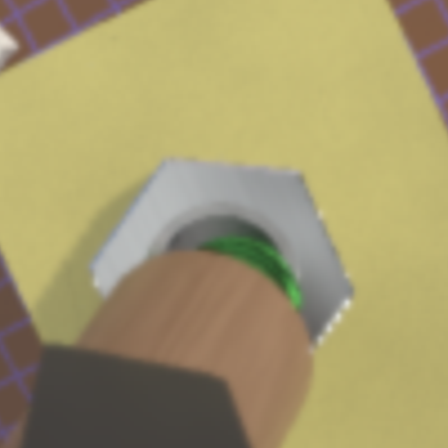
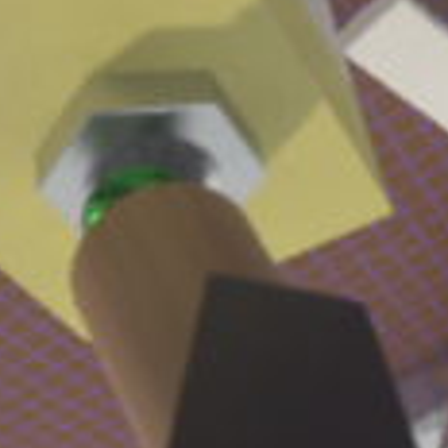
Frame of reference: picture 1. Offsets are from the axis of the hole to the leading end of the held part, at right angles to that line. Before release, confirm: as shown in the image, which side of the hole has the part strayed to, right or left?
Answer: Right
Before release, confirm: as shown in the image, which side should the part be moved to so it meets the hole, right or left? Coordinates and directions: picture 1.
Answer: Left
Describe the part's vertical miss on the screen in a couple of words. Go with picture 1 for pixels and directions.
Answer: Too far down
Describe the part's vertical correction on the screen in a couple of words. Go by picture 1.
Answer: Move it up
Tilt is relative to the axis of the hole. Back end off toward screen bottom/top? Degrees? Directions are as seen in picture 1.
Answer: Toward screen bottom, 18.8°
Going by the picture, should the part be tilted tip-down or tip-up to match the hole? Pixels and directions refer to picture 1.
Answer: tip-down
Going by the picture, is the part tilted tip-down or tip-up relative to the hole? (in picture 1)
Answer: tip-up
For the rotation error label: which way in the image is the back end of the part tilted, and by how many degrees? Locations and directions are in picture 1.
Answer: Left, 11.5°
